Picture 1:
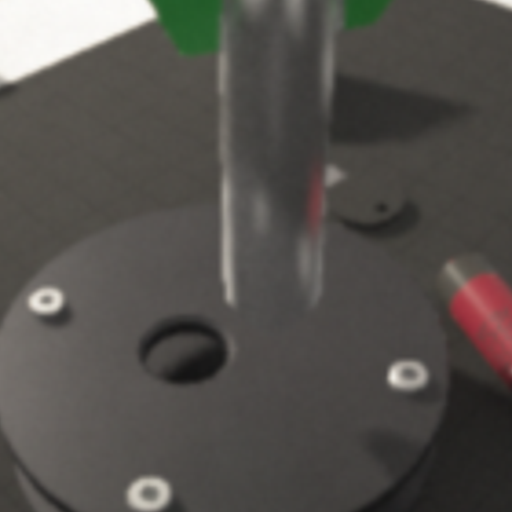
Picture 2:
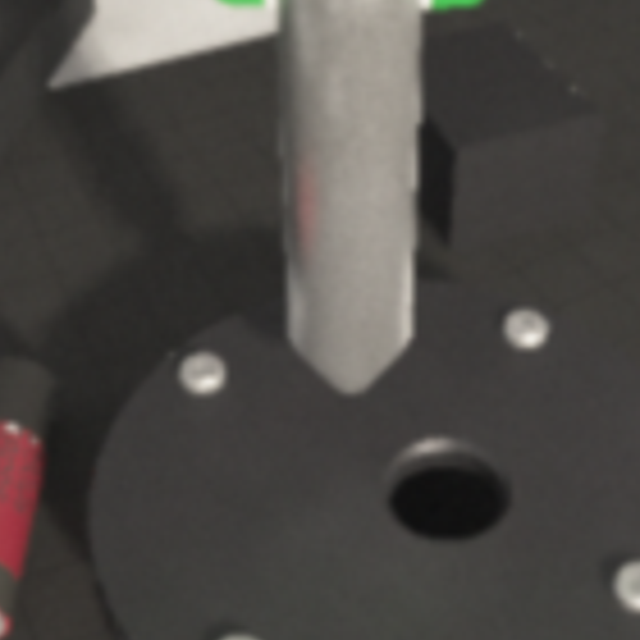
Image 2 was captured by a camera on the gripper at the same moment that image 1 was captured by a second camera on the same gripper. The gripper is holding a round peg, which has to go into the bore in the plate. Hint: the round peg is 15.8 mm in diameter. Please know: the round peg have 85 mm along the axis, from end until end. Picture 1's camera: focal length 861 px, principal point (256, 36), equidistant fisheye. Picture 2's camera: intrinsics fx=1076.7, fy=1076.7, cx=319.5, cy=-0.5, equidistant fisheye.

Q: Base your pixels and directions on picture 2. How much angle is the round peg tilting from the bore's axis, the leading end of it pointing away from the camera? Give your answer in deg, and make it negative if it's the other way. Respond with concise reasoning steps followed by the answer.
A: Leading end at (349, 378)
50 mm back along its center line: (348, 67)
If it were straight, that would be at (350, 70)
The difference has a component of 2.9 px away from the camera
At about 4.58 px/mm, that's 2.9 / 4.58 = 0.6 mm
Its rear end leans asin(0.6 / 50) = 1° that way, so its leading end points towards the camera
So: -1

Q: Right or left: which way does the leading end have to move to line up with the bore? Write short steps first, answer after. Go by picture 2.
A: Leading end at (349, 378), bore at (446, 489)
Gap along the axis ≈ 12.4 mm
Pushed straight in, it lands at (349, 434)
Its miss has a component of 99.9 px left
Scale that way ≈ 7.0 px/mm
Offset = 99.9 / 7.0 = 14.3 mm
So: right

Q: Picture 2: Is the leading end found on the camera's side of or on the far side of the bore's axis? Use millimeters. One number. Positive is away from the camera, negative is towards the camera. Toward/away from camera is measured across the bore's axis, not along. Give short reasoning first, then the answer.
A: Picture 2: leading end at (349, 378), bore at (446, 489)
Picture 1: leading end at (272, 327), bore at (186, 348)
Let g be the gap along the axis, d the offset away from picture 2's camera, and s the offset to the right in picture 2
s ≈ -14.3 mm
In picture 2 it looks 14.2 mm out along the axis: 0.6 g + 0.79 d + 0.06 s = 14.2
In picture 1 it looks 2.5 mm out along the axis: 0.66 g - 0.74 d - 0.1 s = 2.5
Solving: g = 12.4 mm, d = 9.6 mm
So: 9.6
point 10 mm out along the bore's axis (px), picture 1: (183, 313)
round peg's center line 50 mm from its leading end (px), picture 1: (276, 87)
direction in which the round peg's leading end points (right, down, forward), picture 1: [0.00, 0.88, 0.48]
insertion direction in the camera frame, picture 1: [0.01, 0.88, 0.47]
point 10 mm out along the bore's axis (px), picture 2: (451, 445)
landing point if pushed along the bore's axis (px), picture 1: (271, 371)
